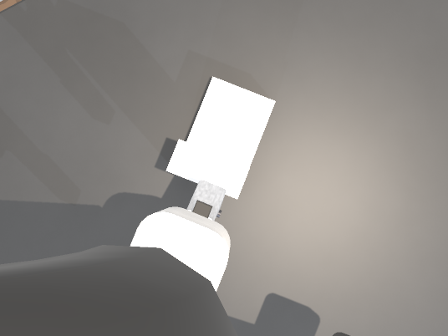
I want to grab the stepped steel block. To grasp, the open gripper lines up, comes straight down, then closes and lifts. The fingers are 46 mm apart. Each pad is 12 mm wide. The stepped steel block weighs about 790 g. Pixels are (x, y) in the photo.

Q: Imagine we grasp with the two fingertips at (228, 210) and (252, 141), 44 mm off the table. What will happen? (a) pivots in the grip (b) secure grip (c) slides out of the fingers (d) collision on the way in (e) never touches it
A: b
